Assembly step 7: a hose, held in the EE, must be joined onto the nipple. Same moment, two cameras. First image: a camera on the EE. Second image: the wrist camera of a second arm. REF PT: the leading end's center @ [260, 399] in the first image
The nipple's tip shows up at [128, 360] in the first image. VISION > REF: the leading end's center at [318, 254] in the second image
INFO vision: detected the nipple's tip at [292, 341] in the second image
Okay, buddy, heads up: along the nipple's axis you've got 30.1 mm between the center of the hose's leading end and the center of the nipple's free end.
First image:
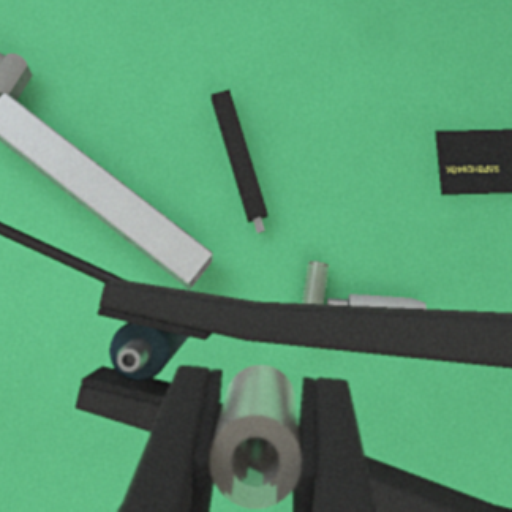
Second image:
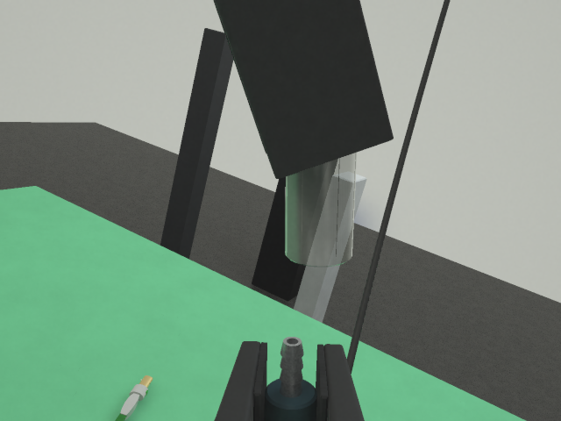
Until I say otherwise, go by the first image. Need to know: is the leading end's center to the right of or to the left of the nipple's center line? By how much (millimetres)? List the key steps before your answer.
Leading end at [260, 399], nipple at [128, 360]
Gap along the axis ≈ 30.1 mm
Pushed straight on, it lands at [264, 370]
Its miss has a component of 135.3 px to the right
Scale that way ≈ 5.37 px/mm
Offset = 135.3 / 5.37 = 25.2 mm
Answer: Right, 25.2 mm
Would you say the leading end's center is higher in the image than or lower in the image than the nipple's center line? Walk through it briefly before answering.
Leading end at [260, 399], nipple at [128, 360]
Gap along the axis ≈ 30.1 mm
Pushed straight on, it lands at [264, 370]
Its miss has a component of 9.5 px toward the bottom of the picture
Scale that way ≈ 5.48 px/mm
Offset = 9.5 / 5.48 = 1.7 mm
Answer: Lower
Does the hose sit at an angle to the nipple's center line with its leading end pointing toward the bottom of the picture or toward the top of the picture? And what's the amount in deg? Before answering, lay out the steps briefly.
Leading end at [260, 399]
30 mm back along its center line: [256, 448]
If it were straight, that would be at [255, 444]
The difference has a component of 4.2 px toward the bottom of the picture
At about 8.36 px/mm, that's 4.2 / 8.36 = 0.5 mm
Its back end leans asin(0.5 / 30) = 1° that way, so its leading end points toward the top of the picture
Answer: Up, 1°
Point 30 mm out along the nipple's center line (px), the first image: [98, 387]
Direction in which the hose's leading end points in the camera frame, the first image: [0.02, 0.08, 1.00]
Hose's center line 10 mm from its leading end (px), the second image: [320, 194]
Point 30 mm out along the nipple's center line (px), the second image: [296, 211]
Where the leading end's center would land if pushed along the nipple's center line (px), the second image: [311, 414]
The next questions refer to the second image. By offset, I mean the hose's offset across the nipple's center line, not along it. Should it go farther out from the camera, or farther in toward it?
Farther out from the camera, 24.9 mm.
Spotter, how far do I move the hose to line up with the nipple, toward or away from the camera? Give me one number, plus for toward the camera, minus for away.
-24.9 mm
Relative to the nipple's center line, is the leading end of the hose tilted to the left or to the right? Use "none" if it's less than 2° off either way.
none
